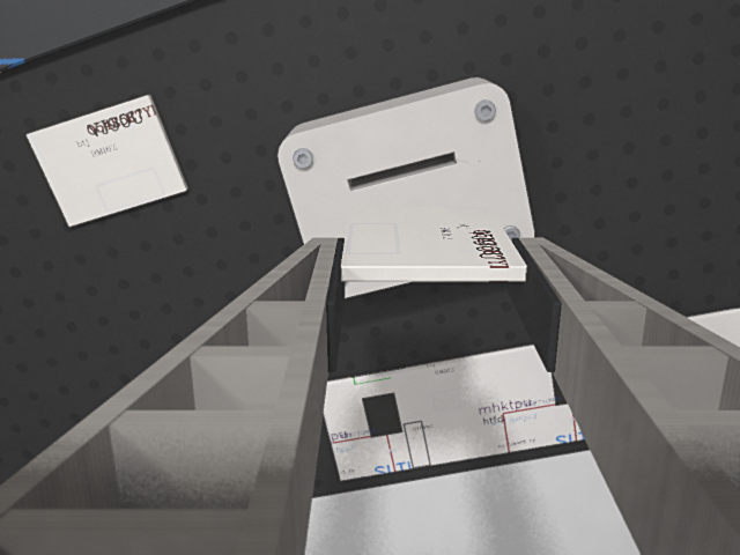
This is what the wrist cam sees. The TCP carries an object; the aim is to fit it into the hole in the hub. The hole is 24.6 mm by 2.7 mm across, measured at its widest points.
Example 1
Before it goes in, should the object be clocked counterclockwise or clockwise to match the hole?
counterclockwise
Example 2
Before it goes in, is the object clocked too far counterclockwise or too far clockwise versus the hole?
clockwise
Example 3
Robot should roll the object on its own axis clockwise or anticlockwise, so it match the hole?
anticlockwise
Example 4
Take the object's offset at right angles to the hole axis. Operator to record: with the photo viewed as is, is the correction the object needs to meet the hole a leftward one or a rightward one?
Leftward
